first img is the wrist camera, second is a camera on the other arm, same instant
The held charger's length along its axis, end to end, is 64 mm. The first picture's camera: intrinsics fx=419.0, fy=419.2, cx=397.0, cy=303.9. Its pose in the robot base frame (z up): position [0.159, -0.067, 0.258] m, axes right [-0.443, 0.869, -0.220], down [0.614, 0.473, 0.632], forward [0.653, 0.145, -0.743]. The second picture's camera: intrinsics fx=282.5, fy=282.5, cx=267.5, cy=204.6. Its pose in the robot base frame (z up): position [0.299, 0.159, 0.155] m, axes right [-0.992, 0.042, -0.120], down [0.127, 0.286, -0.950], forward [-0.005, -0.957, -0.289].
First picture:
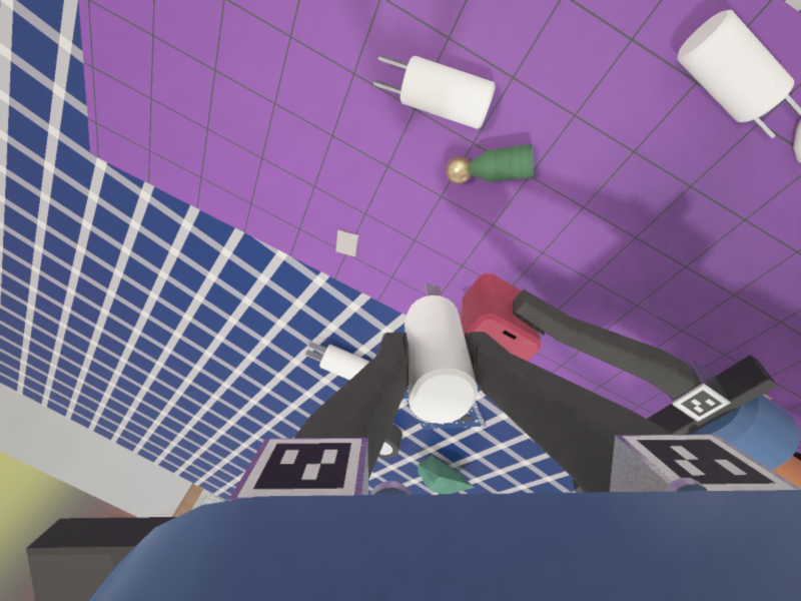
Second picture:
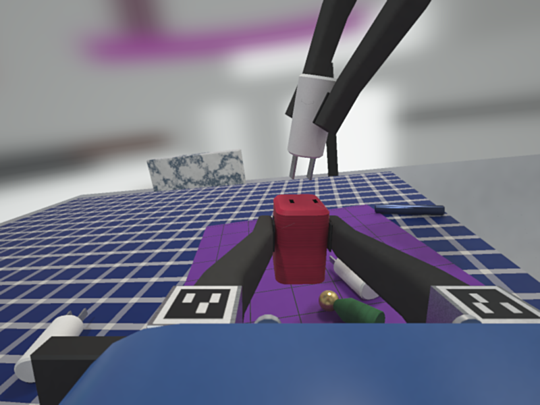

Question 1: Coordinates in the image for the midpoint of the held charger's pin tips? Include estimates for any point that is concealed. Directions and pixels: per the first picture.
(427, 297)
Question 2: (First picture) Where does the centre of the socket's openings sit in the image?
(501, 343)
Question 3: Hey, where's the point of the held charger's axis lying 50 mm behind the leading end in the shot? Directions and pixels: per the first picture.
(439, 371)
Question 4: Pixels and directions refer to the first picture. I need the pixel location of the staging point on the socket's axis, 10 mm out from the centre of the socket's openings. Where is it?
(502, 357)
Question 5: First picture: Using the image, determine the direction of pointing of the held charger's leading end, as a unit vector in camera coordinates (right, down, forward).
[-0.02, -0.52, 0.85]
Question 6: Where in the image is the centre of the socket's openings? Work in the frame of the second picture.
(303, 201)
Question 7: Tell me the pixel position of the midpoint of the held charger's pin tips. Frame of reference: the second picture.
(300, 178)
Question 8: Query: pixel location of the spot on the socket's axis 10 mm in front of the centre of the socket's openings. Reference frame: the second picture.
(304, 182)
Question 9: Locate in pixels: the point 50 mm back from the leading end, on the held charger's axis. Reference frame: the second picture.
(314, 101)
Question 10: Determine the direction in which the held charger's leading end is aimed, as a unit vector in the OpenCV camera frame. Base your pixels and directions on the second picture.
[-0.13, 0.90, 0.41]
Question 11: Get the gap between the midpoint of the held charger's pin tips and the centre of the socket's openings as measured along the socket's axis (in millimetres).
3.4 mm
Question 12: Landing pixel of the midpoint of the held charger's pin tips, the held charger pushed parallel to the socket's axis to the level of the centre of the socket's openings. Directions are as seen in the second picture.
(300, 183)
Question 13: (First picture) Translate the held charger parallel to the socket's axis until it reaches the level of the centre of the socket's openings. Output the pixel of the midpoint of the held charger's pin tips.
(428, 293)
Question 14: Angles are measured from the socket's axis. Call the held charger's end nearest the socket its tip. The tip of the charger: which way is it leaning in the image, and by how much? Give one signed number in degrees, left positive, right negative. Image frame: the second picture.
8°
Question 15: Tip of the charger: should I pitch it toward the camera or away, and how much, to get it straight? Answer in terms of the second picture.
Toward, 6°
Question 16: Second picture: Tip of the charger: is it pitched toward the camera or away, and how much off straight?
Away, 6°
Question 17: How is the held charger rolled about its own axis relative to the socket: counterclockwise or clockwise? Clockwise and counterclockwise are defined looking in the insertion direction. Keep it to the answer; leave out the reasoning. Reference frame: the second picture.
Counterclockwise
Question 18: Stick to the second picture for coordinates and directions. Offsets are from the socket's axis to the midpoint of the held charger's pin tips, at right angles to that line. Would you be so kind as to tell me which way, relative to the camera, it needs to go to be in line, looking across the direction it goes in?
Toward the camera
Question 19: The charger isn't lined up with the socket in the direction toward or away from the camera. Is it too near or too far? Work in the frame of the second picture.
Too far
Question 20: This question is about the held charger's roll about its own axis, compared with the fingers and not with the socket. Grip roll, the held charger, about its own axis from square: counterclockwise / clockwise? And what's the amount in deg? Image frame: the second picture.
Clockwise, 16°
